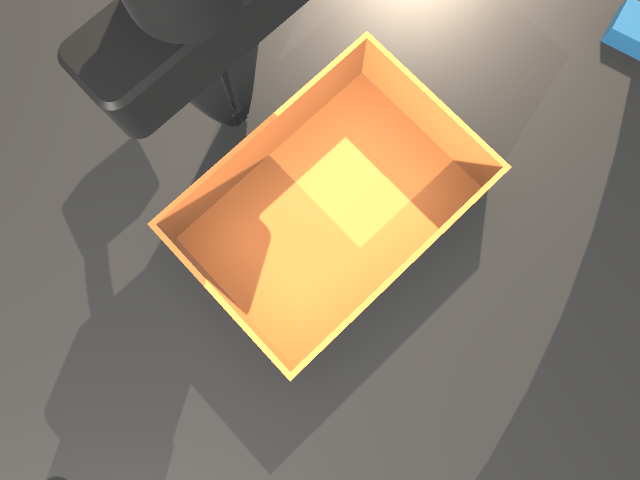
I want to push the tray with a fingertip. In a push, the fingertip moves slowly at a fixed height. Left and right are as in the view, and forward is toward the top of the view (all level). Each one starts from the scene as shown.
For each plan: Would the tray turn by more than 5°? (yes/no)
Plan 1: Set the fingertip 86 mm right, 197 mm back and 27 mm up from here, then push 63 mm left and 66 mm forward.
yes
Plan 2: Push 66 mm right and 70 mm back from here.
no
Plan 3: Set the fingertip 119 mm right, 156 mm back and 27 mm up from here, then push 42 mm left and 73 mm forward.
no
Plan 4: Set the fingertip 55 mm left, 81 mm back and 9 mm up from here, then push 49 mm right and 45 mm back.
yes
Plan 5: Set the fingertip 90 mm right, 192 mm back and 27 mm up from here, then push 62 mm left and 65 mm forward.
yes
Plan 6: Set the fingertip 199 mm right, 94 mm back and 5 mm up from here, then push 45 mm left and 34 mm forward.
yes
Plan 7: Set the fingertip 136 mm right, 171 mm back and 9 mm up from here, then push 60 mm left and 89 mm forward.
no
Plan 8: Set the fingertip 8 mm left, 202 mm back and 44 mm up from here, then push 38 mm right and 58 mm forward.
no
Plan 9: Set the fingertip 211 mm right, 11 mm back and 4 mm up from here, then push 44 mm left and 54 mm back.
yes
